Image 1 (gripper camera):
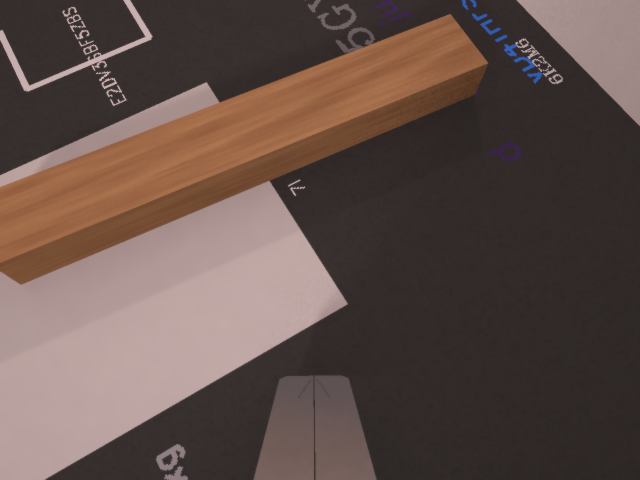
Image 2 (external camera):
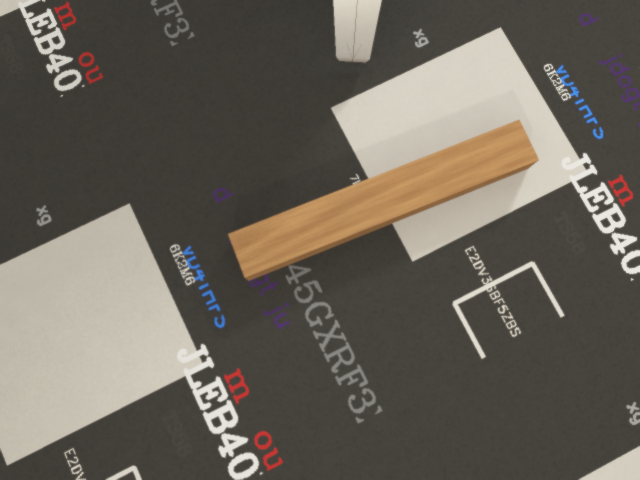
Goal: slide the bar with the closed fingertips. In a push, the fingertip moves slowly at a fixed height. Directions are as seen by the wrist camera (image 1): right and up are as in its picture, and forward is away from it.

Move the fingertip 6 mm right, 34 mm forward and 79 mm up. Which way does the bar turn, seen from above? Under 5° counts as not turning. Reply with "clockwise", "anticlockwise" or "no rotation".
anticlockwise
